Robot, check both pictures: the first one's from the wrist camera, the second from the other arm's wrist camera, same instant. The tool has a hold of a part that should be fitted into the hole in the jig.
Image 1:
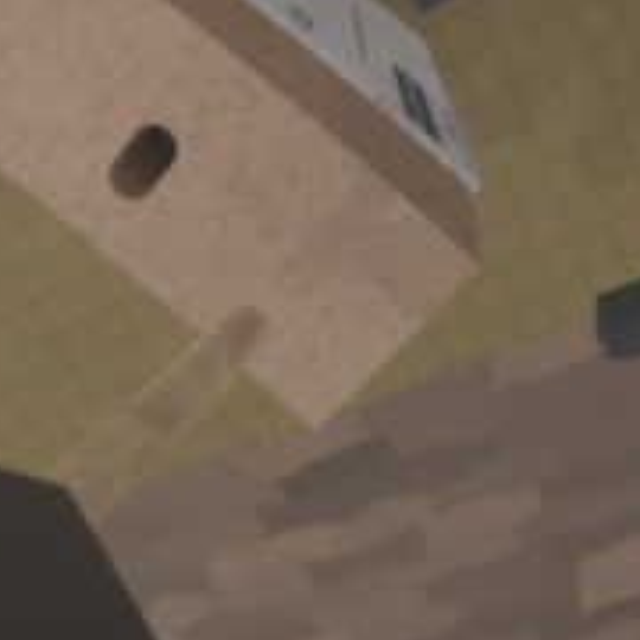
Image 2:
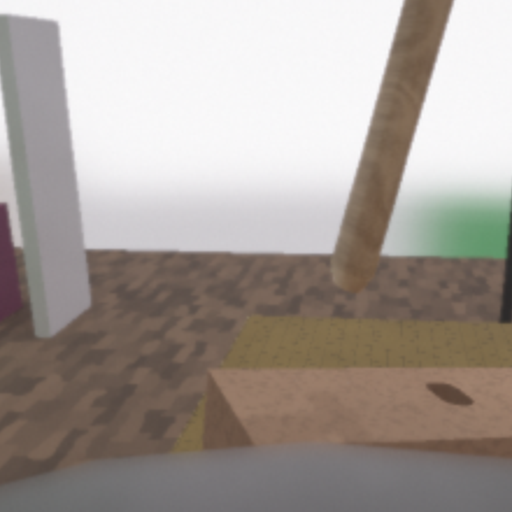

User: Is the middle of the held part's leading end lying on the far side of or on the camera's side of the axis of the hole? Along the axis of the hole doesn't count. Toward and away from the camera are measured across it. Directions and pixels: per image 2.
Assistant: camera's side
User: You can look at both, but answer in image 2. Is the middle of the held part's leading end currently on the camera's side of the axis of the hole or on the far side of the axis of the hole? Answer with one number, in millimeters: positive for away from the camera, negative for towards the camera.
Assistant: -11
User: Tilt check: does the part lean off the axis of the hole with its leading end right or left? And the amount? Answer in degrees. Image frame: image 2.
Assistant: 8.1 deg left
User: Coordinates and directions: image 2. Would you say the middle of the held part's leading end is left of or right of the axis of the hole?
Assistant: left
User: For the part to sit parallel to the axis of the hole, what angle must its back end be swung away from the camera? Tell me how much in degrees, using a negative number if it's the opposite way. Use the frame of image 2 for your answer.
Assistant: -4.4
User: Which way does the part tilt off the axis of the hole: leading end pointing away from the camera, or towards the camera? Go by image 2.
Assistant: towards
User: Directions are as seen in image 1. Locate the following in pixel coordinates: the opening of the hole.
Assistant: (143, 162)
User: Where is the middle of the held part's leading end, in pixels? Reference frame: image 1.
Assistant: (241, 335)
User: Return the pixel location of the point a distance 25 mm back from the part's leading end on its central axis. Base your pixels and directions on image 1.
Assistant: (180, 395)
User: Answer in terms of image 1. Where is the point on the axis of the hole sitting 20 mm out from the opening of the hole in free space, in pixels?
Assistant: (107, 197)
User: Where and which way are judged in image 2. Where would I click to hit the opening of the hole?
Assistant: (449, 393)
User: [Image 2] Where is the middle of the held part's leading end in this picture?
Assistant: (346, 287)
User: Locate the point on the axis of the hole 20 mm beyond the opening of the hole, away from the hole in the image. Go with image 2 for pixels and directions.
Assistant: (465, 306)
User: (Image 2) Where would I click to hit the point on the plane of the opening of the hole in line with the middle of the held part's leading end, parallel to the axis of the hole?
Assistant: (332, 392)
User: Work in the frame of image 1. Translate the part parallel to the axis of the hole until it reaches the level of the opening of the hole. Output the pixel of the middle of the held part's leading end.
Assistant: (265, 279)
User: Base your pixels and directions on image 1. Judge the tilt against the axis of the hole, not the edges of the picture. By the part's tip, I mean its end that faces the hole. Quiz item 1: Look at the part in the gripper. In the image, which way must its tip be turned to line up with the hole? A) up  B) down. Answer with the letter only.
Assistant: A
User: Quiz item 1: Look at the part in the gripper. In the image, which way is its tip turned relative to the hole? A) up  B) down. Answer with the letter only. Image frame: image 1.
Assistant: B
